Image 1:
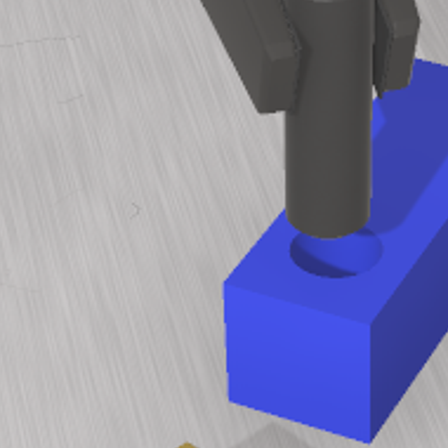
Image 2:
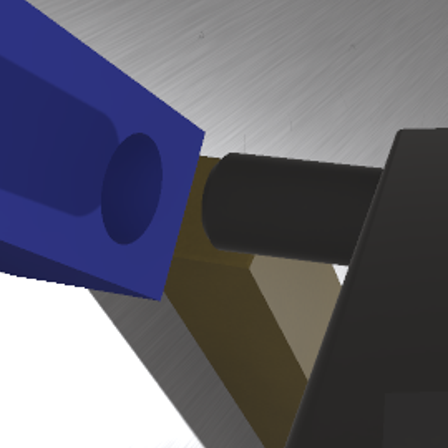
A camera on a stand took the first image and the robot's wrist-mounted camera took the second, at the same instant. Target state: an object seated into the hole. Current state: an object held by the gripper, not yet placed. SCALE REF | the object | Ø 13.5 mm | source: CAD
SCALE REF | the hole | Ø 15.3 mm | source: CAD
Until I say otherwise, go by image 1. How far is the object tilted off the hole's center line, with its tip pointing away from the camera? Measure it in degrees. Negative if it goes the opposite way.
3
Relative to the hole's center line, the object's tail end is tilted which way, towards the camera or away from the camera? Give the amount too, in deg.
Towards, 3°
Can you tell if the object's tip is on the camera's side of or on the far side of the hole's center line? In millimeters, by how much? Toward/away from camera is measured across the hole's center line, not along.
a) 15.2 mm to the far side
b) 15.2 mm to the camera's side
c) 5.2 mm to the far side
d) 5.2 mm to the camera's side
d
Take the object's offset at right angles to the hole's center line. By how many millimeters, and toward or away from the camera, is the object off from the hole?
5.2 mm toward the camera.
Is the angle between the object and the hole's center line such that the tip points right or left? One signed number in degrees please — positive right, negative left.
-1
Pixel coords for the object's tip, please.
(327, 217)
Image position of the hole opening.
(336, 249)
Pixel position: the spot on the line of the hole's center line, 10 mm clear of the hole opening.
(335, 199)
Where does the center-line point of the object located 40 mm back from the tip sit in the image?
(328, 8)
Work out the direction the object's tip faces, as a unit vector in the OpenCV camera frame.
[-0.01, 0.76, 0.65]
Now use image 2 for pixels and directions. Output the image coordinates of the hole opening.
(133, 188)
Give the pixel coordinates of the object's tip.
(218, 200)
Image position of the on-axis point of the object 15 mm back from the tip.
(321, 212)
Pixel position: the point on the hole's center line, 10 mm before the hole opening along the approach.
(199, 198)
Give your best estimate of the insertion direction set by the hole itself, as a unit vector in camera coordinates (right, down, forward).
[-0.96, -0.10, 0.26]
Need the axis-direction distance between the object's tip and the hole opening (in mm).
10.3 mm
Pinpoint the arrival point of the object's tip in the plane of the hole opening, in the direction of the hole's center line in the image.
(152, 190)
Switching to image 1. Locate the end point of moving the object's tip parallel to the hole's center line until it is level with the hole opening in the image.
(328, 268)
